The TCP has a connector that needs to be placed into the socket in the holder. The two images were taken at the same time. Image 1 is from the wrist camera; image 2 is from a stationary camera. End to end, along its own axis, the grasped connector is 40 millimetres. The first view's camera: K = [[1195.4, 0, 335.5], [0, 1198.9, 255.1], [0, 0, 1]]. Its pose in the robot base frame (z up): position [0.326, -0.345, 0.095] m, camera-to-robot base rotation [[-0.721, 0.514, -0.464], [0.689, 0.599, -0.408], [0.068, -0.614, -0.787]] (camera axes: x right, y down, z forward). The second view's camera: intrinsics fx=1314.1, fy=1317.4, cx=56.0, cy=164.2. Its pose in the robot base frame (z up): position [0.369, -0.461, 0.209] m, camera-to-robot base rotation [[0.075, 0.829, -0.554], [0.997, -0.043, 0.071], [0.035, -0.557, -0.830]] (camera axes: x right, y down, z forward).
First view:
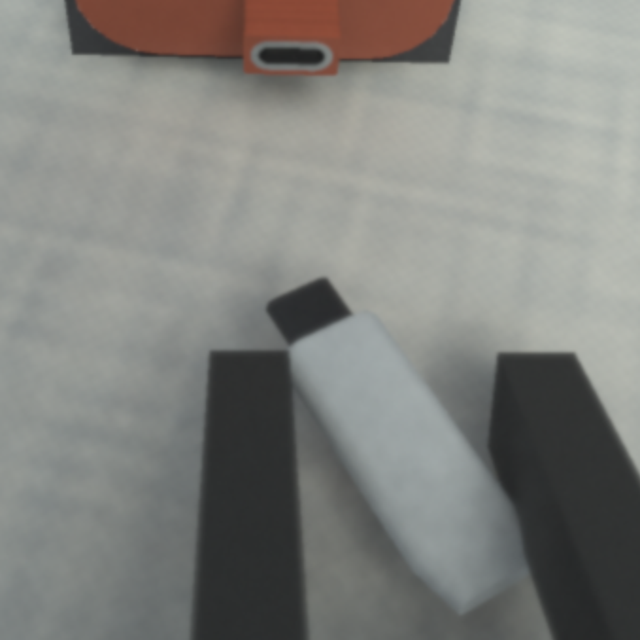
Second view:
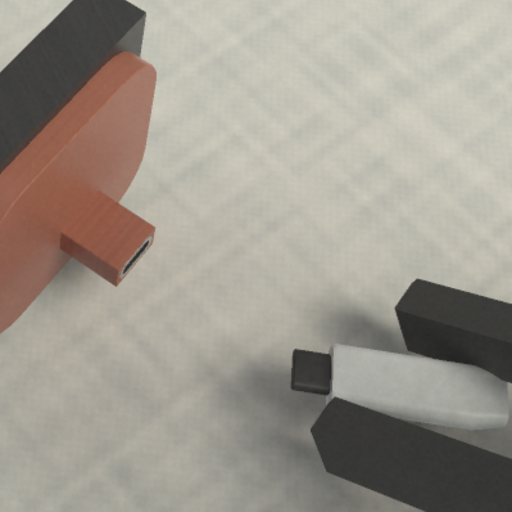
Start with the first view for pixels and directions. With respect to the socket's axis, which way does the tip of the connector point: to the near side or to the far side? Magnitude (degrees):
4° to the near side

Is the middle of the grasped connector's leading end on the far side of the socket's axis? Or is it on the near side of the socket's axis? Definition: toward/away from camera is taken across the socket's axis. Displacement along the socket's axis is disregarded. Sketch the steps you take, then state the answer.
The first view: tip at (296, 293), socket at (291, 56)
The second view: tip at (292, 369), socket at (135, 257)
Let g be the gap along the axis, d the offset away from the first view's camera, and s the offset to the right in the first view
s ≈ -0.1 mm
In the first view it looks 26.7 mm out along the axis: 0.68 g + 0.73 d = 26.7
In the second view it looks 35.9 mm out along the axis: 0.97 g + 0.21 d + 0.09 s = 35.9
Solving: g = 36.5 mm, d = 2.6 mm
Final answer: far side
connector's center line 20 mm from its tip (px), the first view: (390, 430)
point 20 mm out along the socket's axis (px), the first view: (294, 170)
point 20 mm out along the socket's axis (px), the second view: (221, 314)
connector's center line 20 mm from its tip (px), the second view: (398, 385)
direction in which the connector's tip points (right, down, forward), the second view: [-0.99, -0.15, 0.02]
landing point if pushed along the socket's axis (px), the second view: (134, 263)
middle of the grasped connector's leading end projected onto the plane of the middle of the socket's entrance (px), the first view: (291, 71)
